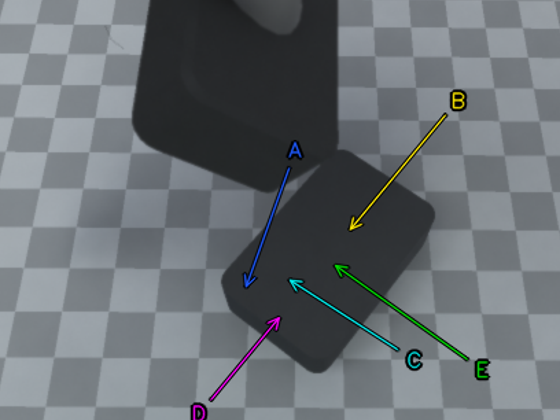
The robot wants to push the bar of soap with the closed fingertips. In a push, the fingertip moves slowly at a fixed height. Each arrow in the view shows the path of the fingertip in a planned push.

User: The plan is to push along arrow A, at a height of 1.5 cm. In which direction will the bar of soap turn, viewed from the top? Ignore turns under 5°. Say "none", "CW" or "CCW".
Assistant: CCW
